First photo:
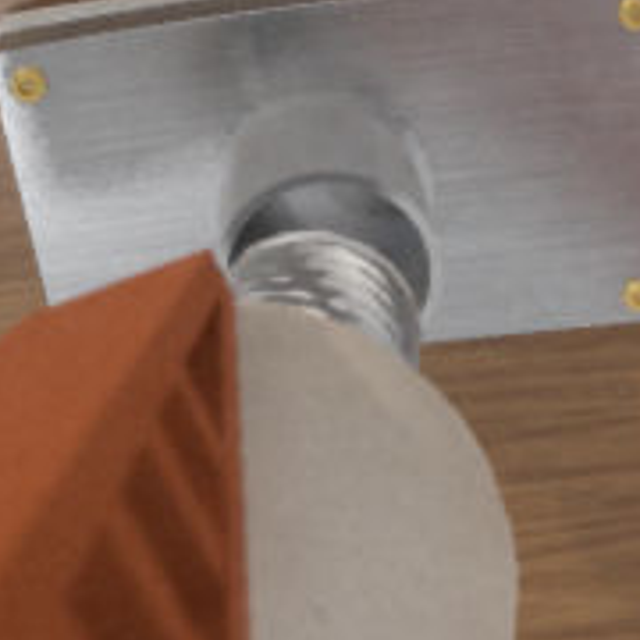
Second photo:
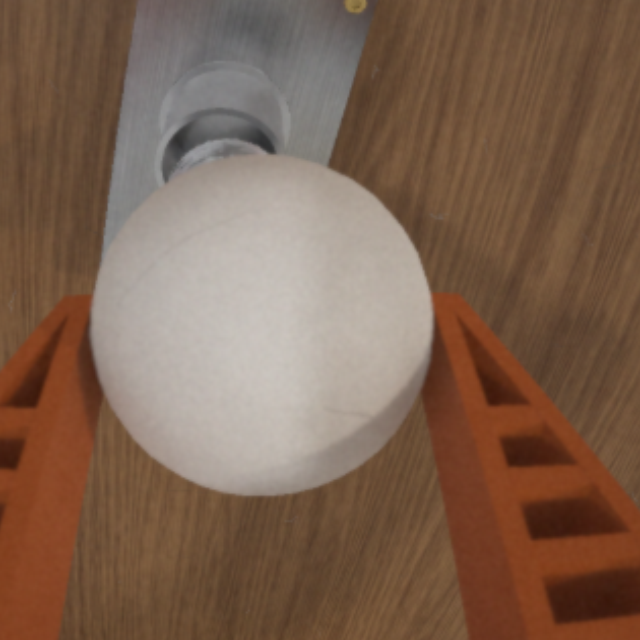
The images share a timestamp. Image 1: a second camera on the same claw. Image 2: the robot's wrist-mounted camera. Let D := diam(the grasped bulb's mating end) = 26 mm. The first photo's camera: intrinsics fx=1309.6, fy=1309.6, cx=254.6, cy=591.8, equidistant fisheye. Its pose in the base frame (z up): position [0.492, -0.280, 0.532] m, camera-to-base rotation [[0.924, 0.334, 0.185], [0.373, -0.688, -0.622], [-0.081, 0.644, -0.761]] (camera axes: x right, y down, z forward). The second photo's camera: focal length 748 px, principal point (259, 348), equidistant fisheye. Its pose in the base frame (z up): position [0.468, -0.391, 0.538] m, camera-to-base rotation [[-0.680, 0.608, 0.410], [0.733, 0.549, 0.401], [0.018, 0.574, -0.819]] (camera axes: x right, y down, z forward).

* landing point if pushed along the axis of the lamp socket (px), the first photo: (312, 269)
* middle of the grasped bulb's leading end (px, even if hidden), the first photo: (317, 326)
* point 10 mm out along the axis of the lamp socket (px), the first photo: (332, 312)
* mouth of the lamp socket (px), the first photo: (328, 278)
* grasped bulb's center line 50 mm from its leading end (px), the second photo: (256, 306)
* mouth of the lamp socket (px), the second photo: (220, 168)
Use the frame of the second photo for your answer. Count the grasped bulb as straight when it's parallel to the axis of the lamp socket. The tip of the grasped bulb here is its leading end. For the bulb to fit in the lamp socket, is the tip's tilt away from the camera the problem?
Yes
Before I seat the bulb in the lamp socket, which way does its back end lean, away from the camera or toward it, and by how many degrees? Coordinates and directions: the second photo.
Toward the camera, by 9 degrees.
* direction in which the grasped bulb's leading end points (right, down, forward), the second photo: [-0.13, -0.52, 0.85]
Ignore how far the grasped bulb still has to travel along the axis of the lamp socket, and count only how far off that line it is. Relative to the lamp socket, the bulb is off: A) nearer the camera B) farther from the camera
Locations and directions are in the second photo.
A
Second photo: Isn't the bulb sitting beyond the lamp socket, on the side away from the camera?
No
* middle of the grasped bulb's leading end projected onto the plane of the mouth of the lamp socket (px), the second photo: (228, 162)
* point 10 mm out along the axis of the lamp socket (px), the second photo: (218, 188)
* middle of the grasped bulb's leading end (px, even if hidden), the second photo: (225, 194)
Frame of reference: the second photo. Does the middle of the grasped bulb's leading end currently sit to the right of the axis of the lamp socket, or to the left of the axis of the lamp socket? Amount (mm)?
right, 2 mm
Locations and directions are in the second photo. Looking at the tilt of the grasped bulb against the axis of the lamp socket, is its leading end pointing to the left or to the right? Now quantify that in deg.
left, 7 deg
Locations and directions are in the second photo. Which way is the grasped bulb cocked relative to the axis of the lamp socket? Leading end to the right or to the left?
left
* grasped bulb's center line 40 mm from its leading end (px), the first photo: (259, 494)
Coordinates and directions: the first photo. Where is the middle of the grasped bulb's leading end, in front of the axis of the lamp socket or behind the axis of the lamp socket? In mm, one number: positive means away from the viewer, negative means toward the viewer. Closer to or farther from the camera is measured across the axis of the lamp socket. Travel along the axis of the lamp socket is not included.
-1
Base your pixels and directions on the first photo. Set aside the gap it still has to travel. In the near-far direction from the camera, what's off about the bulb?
It's too near the camera.
